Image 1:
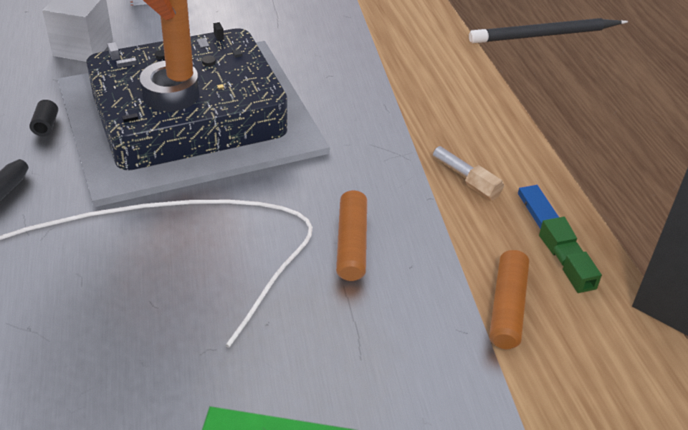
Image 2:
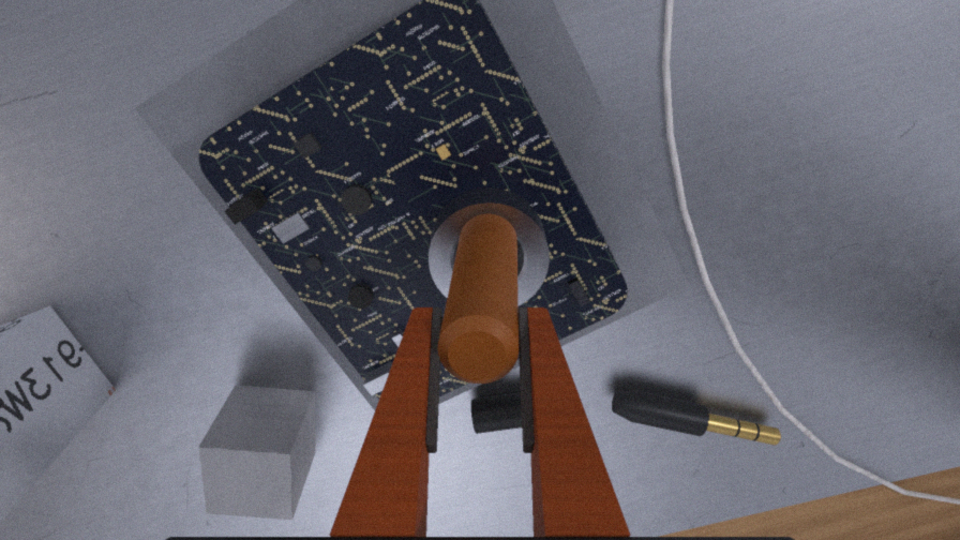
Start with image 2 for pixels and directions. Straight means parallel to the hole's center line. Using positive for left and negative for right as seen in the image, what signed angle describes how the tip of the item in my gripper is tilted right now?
-3°

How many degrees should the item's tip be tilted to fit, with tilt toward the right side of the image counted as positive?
-3°

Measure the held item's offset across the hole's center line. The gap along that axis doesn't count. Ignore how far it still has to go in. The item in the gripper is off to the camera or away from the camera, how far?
To the camera, 6.4 mm.
